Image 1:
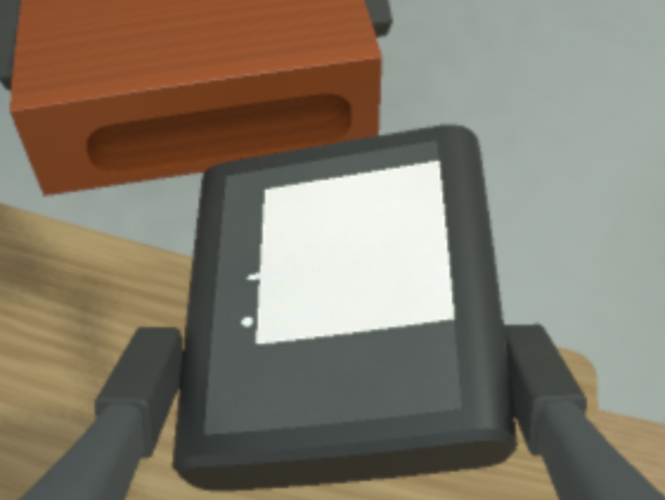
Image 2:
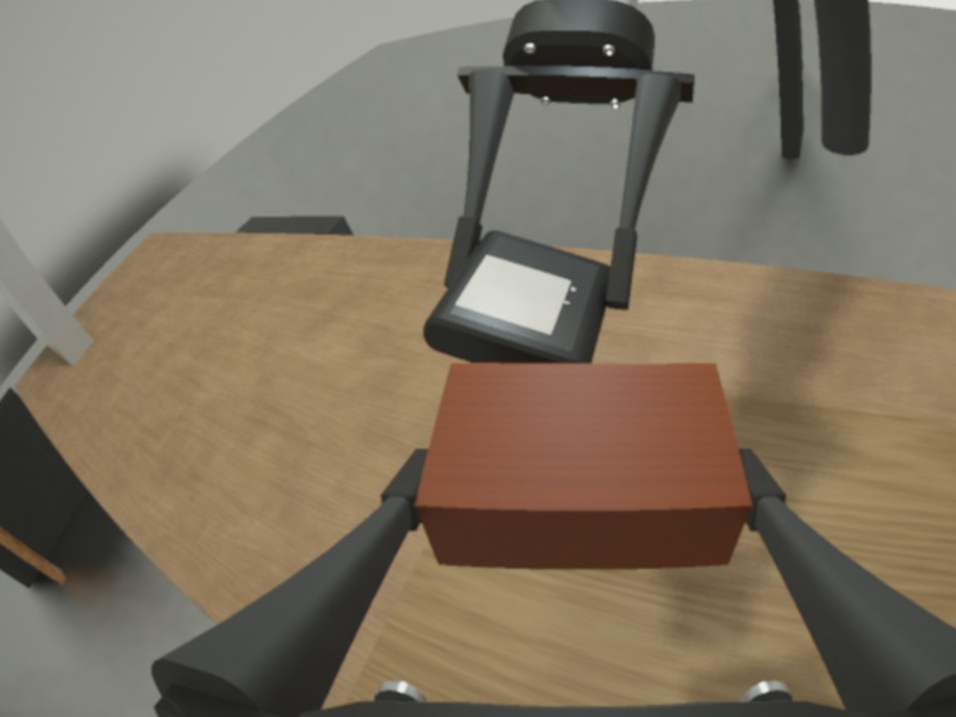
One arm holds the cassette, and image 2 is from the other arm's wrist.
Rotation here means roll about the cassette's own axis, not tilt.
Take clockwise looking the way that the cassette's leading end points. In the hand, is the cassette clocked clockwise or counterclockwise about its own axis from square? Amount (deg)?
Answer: 14.0 degrees counterclockwise
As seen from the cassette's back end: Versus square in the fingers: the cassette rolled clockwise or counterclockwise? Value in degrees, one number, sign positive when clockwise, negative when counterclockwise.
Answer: -14.0
